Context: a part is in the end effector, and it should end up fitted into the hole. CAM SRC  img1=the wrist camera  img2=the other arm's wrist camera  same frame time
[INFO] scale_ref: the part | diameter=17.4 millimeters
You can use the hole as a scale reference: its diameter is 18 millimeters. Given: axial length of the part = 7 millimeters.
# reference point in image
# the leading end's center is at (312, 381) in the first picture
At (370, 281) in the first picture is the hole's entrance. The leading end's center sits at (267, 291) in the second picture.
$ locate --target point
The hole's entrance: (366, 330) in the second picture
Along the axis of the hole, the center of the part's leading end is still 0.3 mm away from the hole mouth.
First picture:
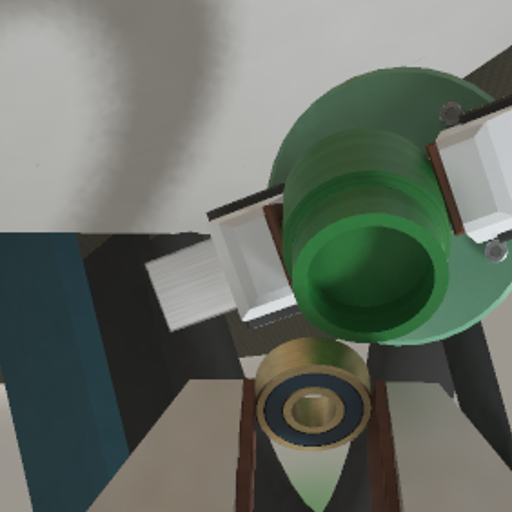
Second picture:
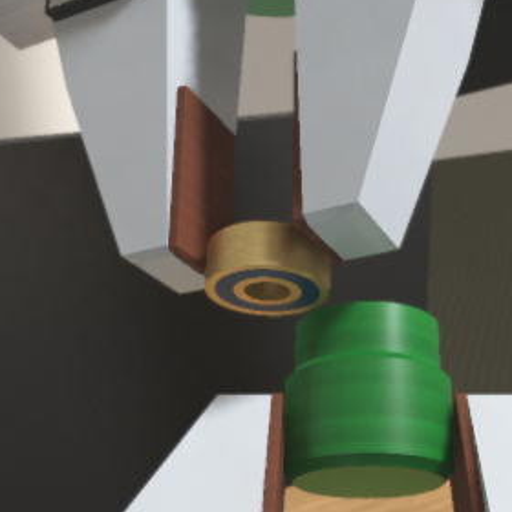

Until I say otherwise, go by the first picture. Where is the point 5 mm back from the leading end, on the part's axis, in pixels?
(313, 404)

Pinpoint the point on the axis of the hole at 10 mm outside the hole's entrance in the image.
(375, 325)

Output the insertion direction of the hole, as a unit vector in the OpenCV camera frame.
[0.00, -0.64, 0.77]

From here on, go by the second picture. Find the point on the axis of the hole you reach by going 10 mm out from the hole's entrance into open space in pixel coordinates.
(366, 271)

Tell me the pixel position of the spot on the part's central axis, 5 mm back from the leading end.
(268, 259)

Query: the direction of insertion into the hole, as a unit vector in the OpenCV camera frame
[0.00, 0.95, -0.32]

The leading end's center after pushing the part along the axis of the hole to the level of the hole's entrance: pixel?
(267, 293)

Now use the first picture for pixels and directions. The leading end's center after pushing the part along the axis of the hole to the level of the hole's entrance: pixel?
(312, 380)

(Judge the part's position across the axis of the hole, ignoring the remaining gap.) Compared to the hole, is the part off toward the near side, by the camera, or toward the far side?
Toward the far side, 17 mm.

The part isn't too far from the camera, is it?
Yes, it is.

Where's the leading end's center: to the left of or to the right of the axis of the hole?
Left

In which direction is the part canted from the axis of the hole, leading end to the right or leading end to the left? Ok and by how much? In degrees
Left, 1.0°
